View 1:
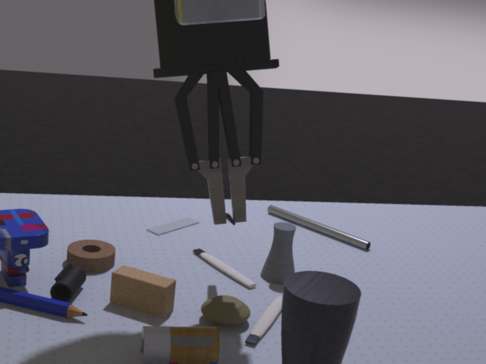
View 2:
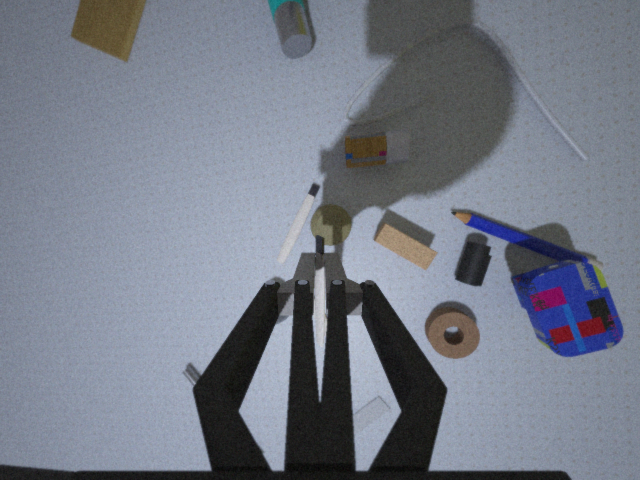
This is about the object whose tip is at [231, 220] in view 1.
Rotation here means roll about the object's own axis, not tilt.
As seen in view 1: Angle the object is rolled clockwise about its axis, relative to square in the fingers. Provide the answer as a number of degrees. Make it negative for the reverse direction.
-31

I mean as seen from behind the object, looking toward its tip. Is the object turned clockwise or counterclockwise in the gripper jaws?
clockwise
